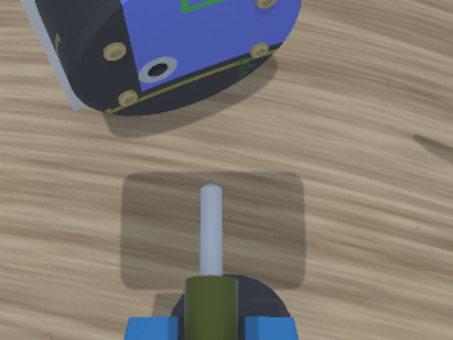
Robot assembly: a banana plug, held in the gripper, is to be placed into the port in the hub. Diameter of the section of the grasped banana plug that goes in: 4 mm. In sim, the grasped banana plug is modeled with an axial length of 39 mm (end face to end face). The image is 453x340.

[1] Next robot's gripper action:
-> Tilt the banana plug's back end 24 deg to the right and 4 deg further from the camera, pivoting on its tip. Shift the banana plug 0.9 mm to the right and 2.2 mm further from the camera. Then guide it straight in.

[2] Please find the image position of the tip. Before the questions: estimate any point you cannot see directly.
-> (211, 186)

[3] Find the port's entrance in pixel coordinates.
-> (157, 69)

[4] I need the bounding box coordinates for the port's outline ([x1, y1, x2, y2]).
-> [147, 62, 168, 76]

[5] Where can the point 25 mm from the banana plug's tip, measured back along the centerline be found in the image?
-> (211, 319)

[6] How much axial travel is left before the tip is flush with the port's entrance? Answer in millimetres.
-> 29.6 mm

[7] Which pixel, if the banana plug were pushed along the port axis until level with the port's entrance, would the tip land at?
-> (151, 67)

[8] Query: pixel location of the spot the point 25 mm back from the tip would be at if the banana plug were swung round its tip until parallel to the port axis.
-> (268, 307)

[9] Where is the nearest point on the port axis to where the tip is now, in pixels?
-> (217, 187)
